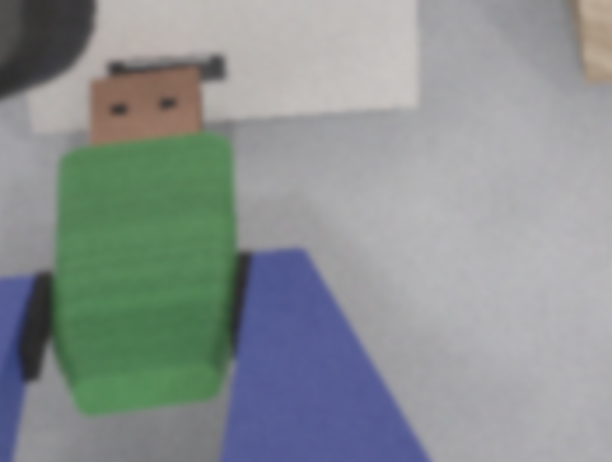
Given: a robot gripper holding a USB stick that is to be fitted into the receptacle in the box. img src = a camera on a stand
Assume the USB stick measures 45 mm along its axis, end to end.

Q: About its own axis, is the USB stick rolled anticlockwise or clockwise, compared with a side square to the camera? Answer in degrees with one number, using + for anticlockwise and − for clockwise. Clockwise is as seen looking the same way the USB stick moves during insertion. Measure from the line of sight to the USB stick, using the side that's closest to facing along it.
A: 8
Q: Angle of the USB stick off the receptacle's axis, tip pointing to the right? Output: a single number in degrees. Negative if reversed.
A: 0
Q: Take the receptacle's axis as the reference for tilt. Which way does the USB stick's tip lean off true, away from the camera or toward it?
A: Away
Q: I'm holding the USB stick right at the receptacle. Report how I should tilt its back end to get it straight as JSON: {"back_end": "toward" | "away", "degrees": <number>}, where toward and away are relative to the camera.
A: {"back_end": "away", "degrees": 13}
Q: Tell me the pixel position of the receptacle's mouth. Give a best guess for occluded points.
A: (167, 71)
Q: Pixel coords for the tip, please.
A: (146, 85)
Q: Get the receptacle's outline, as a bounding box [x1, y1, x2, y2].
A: [108, 54, 225, 87]
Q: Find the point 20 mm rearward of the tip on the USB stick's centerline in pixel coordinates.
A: (146, 214)
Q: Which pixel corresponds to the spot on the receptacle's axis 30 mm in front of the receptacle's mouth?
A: (172, 303)
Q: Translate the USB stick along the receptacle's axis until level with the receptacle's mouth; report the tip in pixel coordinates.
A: (146, 72)
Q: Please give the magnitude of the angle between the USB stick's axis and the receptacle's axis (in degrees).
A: 13
